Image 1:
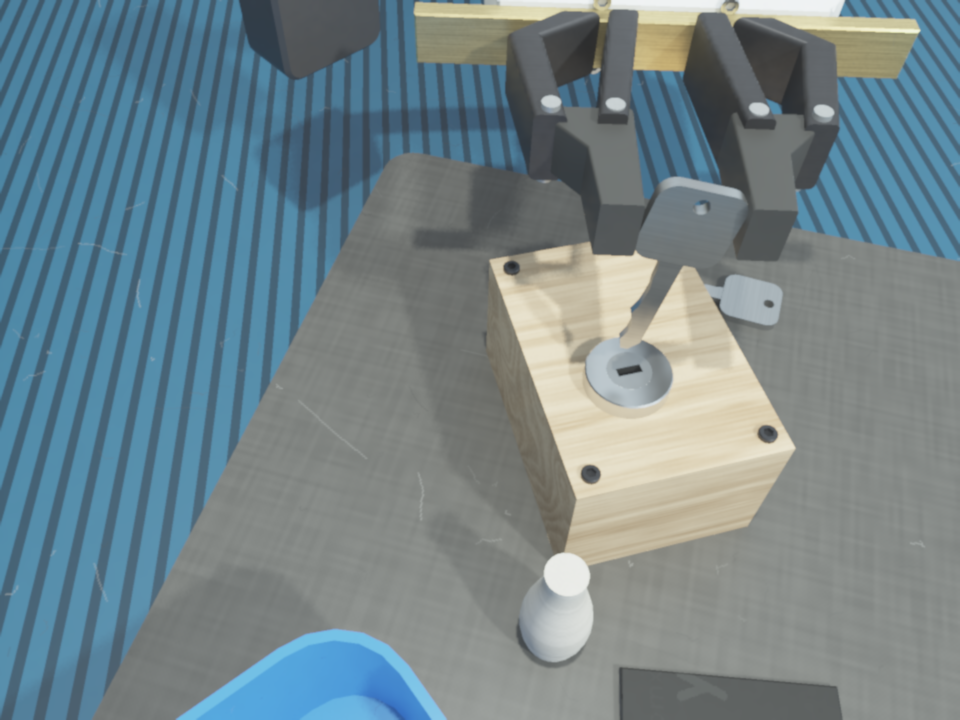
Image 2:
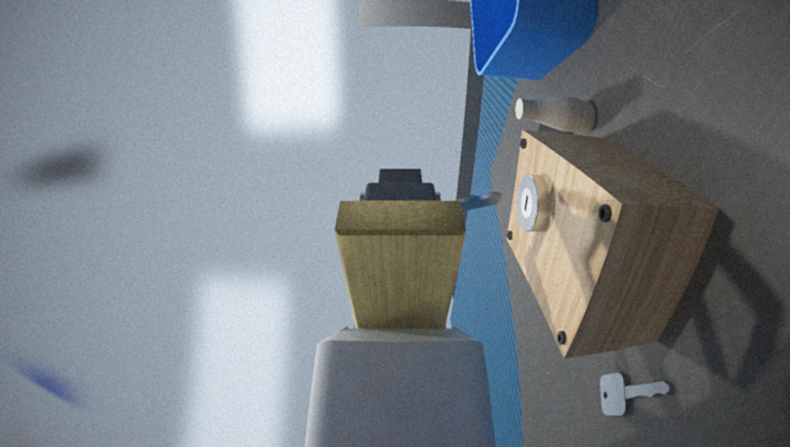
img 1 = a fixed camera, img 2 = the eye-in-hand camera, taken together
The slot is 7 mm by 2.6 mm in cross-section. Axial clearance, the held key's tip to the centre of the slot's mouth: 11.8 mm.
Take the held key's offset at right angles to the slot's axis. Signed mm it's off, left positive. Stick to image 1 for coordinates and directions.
3 mm
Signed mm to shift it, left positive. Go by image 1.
-3 mm
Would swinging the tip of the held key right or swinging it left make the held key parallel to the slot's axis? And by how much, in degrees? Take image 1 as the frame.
Right, 11°
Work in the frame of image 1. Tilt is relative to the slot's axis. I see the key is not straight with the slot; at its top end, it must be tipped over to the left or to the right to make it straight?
It must be tipped to the left.
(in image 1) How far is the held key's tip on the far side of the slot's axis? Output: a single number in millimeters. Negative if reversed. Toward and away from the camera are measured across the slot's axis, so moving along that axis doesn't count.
-1
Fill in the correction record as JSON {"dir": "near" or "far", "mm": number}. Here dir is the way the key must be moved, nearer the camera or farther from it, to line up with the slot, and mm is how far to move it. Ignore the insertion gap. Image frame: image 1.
{"dir": "far", "mm": 1}
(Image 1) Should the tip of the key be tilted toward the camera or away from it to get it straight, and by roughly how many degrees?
Away from the camera, 8°
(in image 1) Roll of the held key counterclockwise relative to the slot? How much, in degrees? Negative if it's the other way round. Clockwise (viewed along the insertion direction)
-17
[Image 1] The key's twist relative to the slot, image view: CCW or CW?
CW
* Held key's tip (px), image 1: (623, 345)
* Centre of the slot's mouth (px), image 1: (629, 370)
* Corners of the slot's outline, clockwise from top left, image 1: (615, 369), (639, 364), (642, 371), (618, 376)
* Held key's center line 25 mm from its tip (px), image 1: (660, 277)
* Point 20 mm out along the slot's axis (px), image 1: (641, 324)
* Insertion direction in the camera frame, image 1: [-0.02, 0.60, 0.80]
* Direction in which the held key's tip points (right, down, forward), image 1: [-0.23, 0.64, 0.73]
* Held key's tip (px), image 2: (501, 195)
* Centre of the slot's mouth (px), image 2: (526, 203)
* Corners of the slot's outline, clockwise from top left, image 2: (526, 194), (528, 196), (526, 211), (524, 209)
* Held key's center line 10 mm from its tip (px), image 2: (478, 200)
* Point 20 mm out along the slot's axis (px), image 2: (481, 202)
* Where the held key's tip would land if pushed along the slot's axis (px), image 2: (528, 196)
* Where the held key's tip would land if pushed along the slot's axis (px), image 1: (616, 371)
